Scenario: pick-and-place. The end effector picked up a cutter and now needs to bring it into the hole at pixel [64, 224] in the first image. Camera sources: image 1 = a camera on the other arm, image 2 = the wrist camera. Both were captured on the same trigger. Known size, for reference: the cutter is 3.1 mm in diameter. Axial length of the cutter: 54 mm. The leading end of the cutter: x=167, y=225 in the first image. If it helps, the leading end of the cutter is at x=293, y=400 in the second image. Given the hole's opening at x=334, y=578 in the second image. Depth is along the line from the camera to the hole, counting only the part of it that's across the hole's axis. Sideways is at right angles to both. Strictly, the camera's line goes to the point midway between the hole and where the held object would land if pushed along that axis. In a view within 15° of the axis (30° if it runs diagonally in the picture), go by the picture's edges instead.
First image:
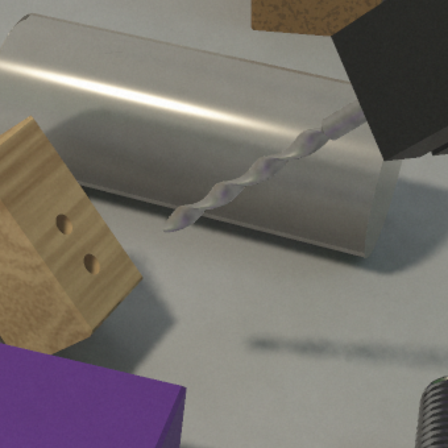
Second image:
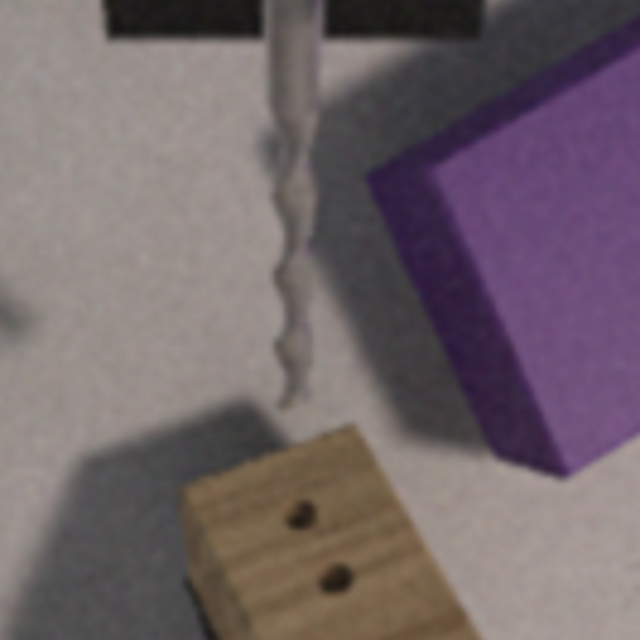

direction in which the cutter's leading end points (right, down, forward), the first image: [-0.64, 0.35, 0.69]
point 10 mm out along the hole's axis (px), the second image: x=334, y=511
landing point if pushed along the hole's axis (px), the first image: x=92, y=264
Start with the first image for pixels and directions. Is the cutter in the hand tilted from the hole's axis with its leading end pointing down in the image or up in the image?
down
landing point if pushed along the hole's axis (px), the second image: x=298, y=514
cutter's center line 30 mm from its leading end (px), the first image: x=329, y=129
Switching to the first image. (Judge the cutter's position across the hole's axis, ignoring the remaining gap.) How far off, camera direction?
1.5 mm too far from the camera.
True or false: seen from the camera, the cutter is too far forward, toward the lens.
False
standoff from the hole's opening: 15.6 mm
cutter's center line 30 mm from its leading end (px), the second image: x=293, y=103
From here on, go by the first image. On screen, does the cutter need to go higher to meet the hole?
Yes
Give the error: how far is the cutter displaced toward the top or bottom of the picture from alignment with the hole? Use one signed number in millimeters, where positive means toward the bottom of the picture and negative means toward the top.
+7.3 mm
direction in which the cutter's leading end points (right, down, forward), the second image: [0.00, 0.43, 0.90]
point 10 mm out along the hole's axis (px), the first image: x=110, y=198
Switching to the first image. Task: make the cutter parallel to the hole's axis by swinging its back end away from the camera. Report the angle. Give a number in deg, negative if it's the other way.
1
